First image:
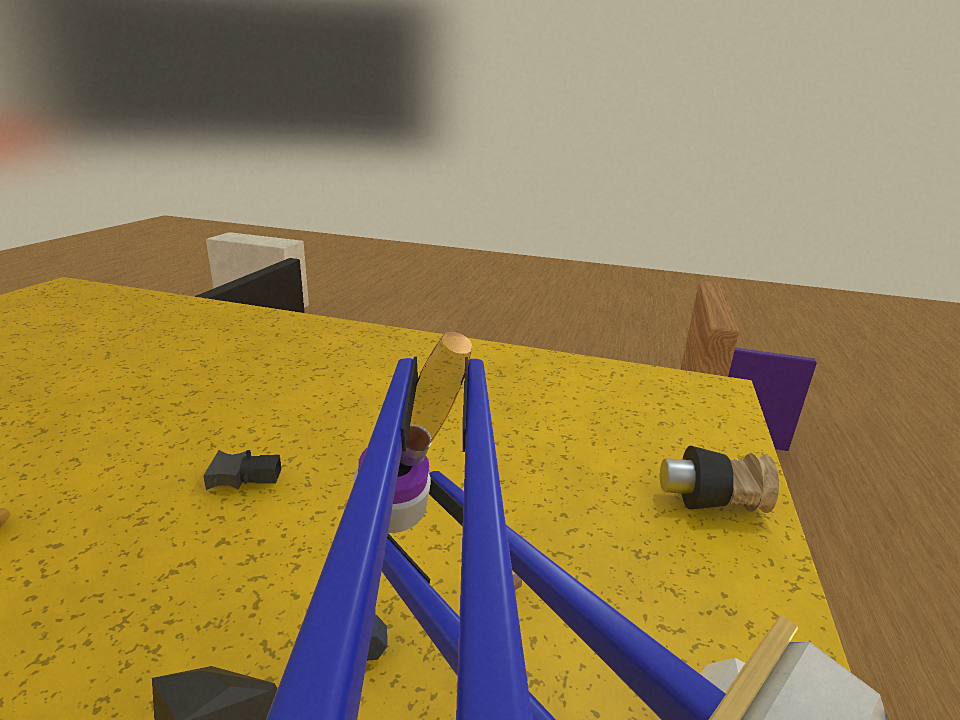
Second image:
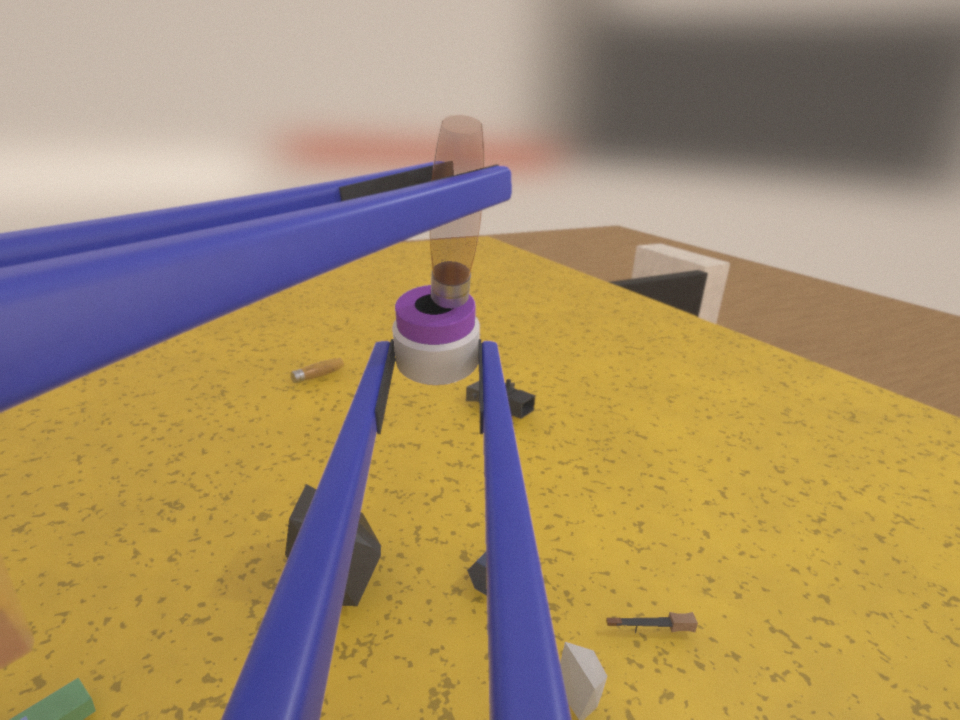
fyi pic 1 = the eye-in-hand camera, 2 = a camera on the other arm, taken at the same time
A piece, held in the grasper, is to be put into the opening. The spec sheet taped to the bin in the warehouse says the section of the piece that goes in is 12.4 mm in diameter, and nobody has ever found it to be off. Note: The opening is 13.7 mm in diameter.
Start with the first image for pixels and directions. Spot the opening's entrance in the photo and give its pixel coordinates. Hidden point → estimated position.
(394, 463)
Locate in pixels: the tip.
(408, 453)
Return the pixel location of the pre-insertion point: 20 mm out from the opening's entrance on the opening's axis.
(398, 424)
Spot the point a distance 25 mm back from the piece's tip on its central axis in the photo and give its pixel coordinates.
(427, 409)
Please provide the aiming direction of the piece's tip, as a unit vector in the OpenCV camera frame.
[-0.34, 0.71, 0.61]
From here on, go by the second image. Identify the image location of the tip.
(449, 296)
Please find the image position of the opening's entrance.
(435, 303)
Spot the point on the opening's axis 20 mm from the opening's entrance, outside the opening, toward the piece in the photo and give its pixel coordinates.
(432, 248)
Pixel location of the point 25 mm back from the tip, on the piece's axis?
(454, 230)
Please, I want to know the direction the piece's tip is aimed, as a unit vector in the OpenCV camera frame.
[-0.08, 0.67, 0.73]
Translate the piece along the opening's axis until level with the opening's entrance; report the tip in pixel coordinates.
(449, 306)
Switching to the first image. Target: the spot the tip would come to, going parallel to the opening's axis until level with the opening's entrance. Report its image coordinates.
(407, 460)
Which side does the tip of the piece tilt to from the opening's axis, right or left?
Left
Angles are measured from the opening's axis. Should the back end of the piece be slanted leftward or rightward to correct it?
It should be slanted leftward.
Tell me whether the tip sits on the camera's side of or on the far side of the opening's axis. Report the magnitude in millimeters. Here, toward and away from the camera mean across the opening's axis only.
2.0 mm to the far side
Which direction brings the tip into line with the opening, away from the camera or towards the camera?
Towards
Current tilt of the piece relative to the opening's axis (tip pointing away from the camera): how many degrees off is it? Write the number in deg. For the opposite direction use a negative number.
4
